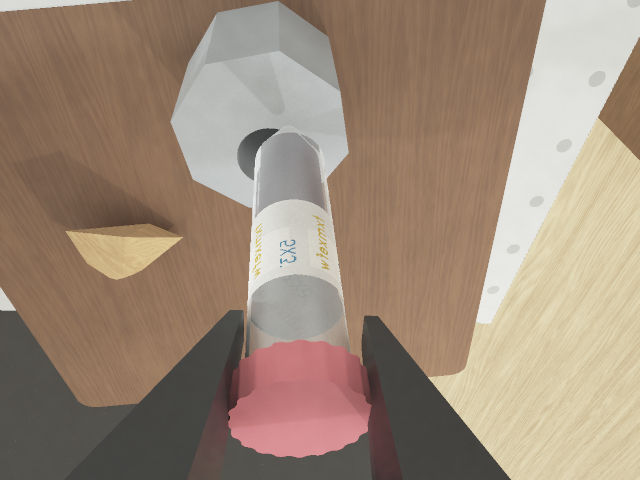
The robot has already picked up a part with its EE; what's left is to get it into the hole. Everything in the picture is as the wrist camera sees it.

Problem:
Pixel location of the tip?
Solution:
(288, 132)
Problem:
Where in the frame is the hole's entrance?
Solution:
(270, 157)
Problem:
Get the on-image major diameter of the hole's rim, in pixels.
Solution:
66
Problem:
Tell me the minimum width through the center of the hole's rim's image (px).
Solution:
56
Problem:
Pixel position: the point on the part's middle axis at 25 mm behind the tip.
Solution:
(289, 164)
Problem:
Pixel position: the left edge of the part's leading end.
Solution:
(280, 132)
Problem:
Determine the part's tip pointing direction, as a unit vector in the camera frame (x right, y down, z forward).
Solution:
[-0.06, -0.65, 0.76]
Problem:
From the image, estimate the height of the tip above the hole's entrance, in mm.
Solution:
5
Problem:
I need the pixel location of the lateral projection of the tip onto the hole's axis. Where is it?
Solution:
(269, 163)
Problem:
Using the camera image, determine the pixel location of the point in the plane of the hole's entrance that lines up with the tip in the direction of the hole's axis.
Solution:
(288, 126)
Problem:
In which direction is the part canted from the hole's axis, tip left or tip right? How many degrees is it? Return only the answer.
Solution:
0°
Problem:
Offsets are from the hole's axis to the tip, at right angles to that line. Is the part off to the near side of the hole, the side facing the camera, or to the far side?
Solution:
near
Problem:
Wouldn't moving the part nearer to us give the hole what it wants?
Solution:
No
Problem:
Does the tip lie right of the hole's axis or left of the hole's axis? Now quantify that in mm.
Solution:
8 mm right
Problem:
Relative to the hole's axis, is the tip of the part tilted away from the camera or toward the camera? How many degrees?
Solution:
1° away
